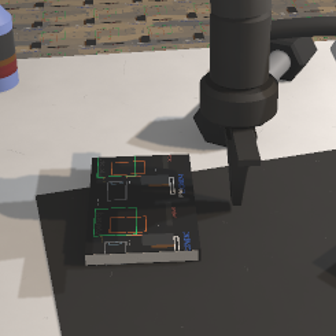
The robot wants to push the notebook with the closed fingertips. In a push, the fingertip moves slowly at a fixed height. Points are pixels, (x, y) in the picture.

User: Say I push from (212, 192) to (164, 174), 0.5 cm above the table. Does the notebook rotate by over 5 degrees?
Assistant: Yes
